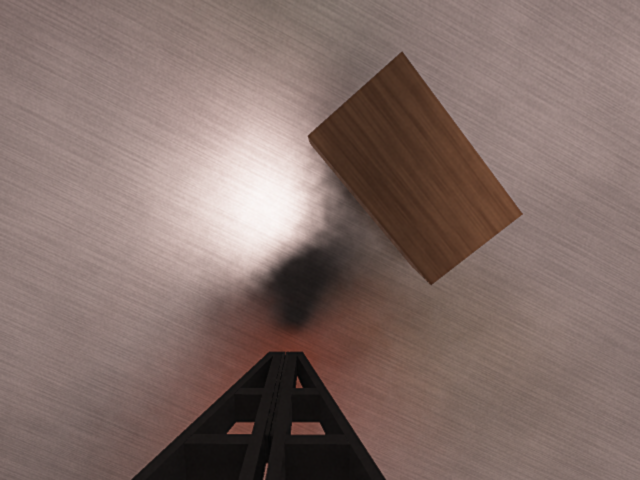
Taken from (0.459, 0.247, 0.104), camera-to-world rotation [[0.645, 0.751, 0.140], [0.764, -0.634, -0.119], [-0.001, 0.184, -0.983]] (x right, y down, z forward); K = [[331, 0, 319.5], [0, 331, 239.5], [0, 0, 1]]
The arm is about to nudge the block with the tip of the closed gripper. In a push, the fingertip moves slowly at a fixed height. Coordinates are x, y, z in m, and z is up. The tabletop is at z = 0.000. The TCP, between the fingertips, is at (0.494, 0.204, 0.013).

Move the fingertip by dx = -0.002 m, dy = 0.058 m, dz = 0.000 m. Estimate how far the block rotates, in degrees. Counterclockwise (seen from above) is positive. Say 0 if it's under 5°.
26

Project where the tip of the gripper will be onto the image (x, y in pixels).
(435, 233)

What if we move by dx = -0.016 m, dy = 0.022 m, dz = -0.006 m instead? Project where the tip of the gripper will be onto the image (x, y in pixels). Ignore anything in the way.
(308, 270)

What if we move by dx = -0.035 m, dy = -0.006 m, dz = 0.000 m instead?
(191, 288)
